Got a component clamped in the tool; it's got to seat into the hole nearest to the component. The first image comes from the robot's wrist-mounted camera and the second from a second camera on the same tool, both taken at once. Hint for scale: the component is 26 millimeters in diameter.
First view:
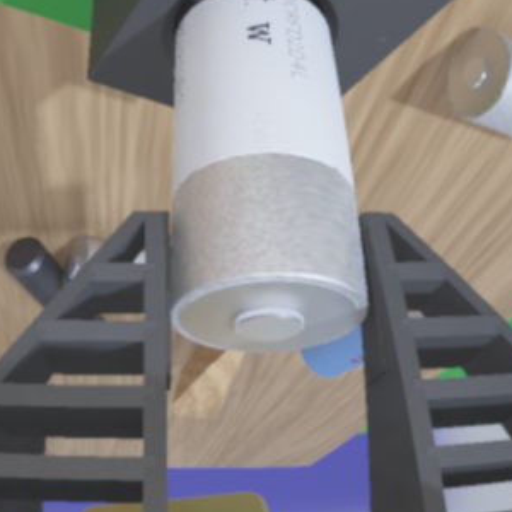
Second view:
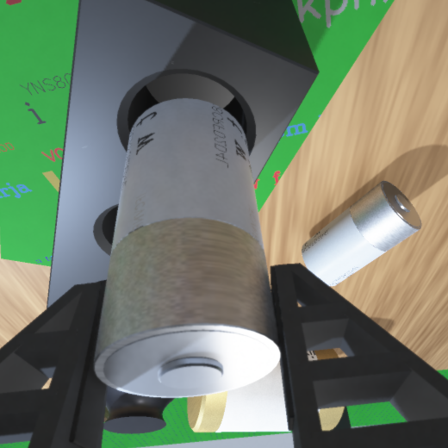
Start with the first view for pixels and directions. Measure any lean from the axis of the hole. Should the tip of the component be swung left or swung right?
It should be swung left.
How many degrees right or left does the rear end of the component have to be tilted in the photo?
1.8° right.
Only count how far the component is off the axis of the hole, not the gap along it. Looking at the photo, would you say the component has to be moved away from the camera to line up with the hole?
Yes
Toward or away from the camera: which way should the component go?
Away from the camera
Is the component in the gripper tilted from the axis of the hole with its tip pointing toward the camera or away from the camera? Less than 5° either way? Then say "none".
none
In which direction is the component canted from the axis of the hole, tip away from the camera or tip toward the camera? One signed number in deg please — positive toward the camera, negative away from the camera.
-1.0
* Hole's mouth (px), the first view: x=250, y=36
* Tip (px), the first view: x=253, y=43
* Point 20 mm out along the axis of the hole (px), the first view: x=261, y=126
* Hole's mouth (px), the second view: x=188, y=134
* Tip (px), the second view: x=189, y=149
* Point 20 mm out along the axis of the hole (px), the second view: x=184, y=195
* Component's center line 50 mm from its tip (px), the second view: x=191, y=368
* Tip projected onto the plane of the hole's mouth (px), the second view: x=190, y=140
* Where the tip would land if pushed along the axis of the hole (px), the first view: x=251, y=29
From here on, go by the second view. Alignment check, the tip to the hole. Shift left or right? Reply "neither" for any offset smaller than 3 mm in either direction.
neither
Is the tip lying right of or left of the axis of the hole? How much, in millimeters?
0 mm
